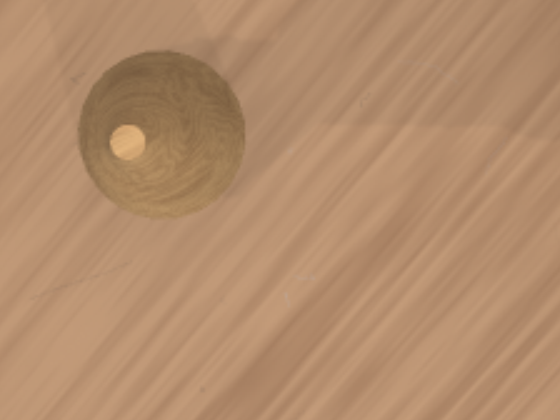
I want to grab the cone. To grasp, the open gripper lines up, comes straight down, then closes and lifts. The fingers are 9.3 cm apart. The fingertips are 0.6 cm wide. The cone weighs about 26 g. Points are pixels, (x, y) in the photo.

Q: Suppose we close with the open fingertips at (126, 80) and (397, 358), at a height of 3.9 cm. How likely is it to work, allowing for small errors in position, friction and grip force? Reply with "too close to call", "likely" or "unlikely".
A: unlikely
